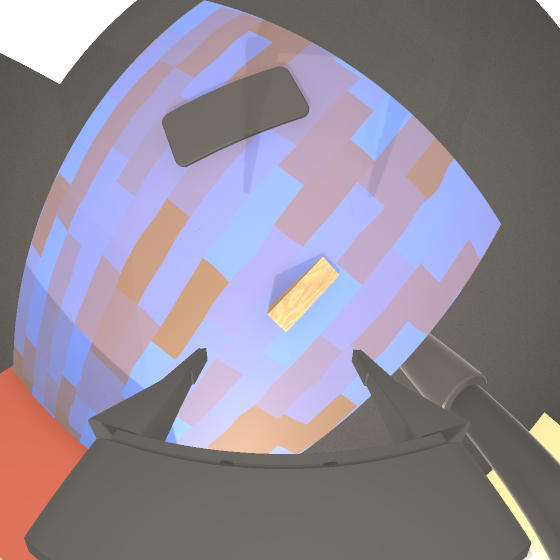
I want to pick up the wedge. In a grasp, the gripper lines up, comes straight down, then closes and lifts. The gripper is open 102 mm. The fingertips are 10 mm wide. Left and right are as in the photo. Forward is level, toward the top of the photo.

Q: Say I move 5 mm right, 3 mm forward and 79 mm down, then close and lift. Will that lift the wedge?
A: No.

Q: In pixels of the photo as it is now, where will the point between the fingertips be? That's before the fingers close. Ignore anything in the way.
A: (285, 315)

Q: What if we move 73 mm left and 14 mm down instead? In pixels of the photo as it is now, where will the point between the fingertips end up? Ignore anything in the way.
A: (185, 344)

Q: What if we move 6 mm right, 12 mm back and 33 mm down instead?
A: (287, 350)
